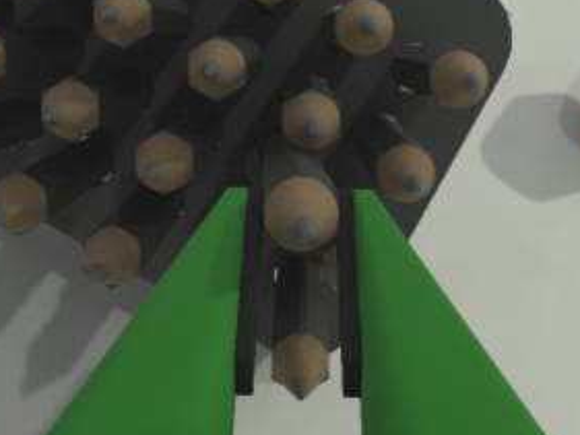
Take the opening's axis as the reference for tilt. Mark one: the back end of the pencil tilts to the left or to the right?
right
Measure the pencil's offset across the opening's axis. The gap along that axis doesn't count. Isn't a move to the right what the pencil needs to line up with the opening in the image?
No
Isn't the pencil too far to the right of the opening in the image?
Yes
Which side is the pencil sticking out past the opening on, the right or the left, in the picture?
right
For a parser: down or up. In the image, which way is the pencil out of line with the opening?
up
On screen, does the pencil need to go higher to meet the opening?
No
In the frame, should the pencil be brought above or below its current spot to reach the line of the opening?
Below
